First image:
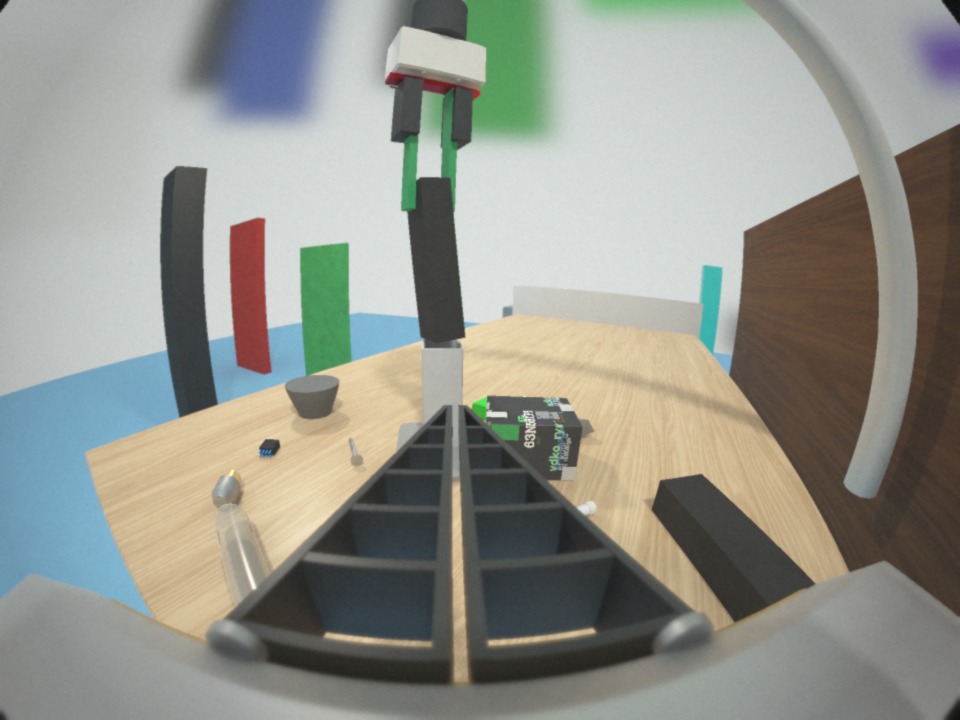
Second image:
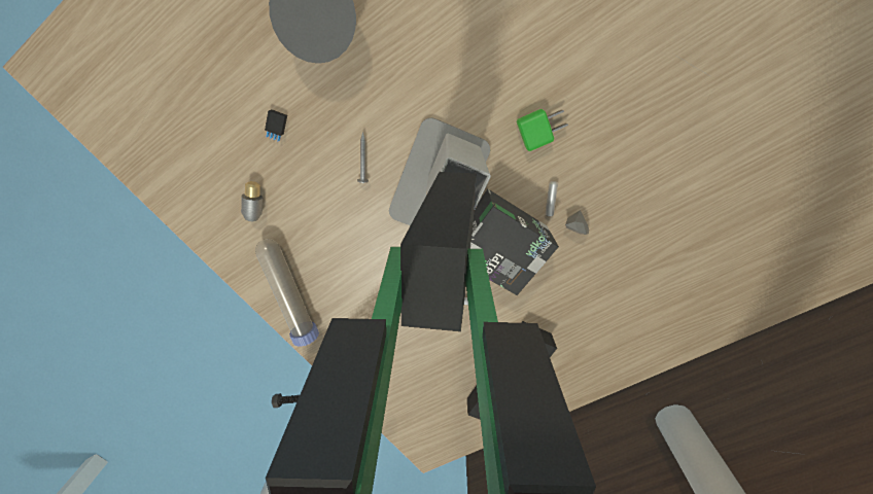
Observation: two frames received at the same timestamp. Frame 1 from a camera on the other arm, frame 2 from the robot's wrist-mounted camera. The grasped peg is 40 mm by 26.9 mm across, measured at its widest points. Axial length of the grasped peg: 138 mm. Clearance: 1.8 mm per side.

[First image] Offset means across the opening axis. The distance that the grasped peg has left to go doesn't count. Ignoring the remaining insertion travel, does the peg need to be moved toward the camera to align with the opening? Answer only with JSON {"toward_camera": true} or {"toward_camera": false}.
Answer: {"toward_camera": false}
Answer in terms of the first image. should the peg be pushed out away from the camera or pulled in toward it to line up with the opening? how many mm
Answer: pushed out away from the camera, 1 mm
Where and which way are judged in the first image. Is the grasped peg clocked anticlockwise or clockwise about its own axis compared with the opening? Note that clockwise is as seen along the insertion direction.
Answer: Anticlockwise
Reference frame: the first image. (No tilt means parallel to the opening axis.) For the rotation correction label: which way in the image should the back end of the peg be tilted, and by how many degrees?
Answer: Right, 7°
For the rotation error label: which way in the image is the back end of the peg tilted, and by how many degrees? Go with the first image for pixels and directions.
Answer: Left, 7°
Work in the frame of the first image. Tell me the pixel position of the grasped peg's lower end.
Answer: (442, 337)
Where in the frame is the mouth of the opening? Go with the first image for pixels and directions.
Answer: (441, 342)
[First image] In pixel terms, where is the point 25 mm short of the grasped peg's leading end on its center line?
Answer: (439, 309)
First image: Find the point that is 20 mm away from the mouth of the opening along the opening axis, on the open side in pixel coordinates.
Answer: (441, 320)
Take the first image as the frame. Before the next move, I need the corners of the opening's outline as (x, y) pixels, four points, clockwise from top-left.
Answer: (424, 338), (456, 338), (460, 348), (424, 348)
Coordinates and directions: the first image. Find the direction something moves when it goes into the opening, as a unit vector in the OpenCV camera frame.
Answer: [-0.03, 0.97, 0.25]
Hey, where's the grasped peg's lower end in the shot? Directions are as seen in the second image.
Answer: (456, 199)
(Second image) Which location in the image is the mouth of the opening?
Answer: (456, 195)
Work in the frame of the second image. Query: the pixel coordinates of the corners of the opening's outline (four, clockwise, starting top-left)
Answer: (448, 160), (487, 176), (463, 227), (426, 212)
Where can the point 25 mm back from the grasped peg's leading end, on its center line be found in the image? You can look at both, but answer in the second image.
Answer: (453, 209)
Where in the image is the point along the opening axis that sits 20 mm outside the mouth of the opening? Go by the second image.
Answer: (457, 204)
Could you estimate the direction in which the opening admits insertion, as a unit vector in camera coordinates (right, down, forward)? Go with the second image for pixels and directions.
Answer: [0.02, -0.44, 0.90]
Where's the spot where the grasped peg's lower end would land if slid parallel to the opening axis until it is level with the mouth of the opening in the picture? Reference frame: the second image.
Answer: (456, 197)
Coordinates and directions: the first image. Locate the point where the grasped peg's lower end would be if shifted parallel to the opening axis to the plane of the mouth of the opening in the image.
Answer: (442, 343)
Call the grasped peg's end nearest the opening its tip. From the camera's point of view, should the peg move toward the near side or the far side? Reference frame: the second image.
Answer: Toward the near side.
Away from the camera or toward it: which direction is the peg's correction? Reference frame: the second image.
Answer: Toward the camera.
